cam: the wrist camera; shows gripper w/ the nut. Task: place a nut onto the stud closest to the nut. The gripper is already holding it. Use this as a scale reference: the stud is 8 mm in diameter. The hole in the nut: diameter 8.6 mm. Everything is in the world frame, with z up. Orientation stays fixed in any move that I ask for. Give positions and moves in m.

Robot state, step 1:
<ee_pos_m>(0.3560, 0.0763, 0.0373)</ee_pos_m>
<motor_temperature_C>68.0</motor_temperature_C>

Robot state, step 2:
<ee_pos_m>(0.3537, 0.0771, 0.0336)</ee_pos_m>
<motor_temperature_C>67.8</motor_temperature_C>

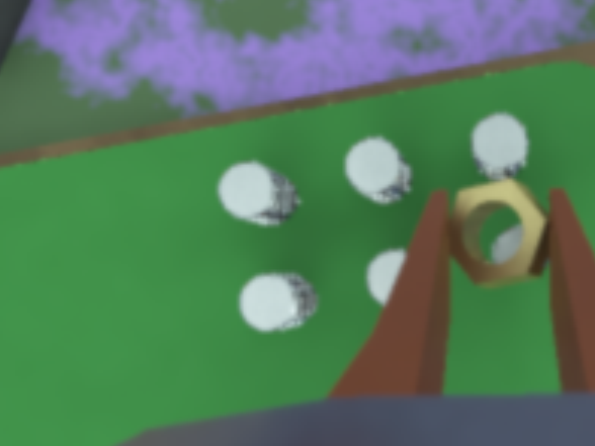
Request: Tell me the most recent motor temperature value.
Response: 67.8 C
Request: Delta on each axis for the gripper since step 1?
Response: (-0.0023, 0.0008, -0.0037)
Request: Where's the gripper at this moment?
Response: (0.3537, 0.0771, 0.0336)
